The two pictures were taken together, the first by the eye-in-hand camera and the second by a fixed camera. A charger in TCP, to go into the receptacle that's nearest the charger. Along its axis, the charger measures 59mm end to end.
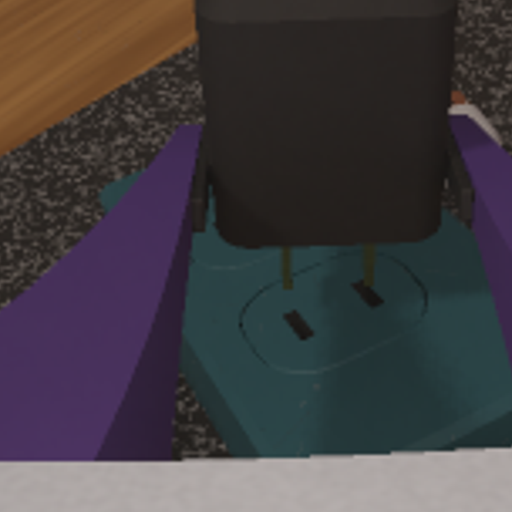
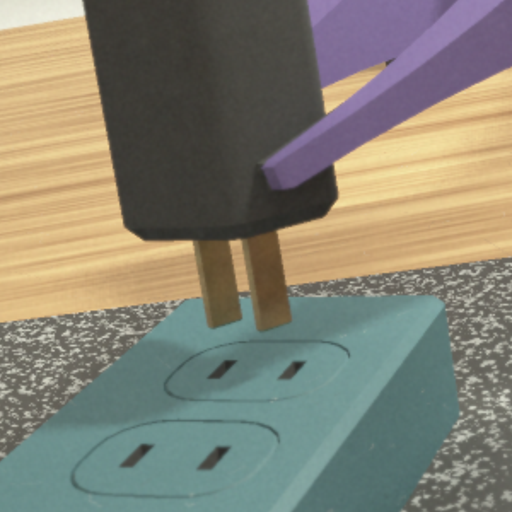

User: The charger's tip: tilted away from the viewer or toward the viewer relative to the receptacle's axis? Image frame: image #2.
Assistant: toward
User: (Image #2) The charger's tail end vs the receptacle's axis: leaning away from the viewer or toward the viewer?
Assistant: away
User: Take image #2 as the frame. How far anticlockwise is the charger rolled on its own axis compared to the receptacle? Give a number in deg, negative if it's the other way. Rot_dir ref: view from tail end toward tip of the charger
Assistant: -25
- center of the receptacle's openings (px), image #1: (333, 309)
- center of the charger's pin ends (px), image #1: (327, 275)
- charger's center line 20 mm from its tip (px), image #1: (326, 181)
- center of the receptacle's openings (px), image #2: (256, 369)
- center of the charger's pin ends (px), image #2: (249, 326)
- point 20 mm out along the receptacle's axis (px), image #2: (235, 255)
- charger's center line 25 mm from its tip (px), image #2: (223, 174)
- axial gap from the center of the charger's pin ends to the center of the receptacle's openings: 7.6 mm
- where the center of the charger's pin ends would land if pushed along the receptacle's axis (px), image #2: (257, 368)
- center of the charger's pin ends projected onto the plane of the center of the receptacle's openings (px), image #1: (334, 310)
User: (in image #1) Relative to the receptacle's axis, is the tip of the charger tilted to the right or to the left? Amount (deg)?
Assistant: 7° left
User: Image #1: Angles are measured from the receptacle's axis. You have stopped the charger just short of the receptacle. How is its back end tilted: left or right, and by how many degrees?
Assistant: Right, 7°
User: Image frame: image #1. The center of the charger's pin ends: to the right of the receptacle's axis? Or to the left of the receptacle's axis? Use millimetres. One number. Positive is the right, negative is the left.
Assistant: 0.1
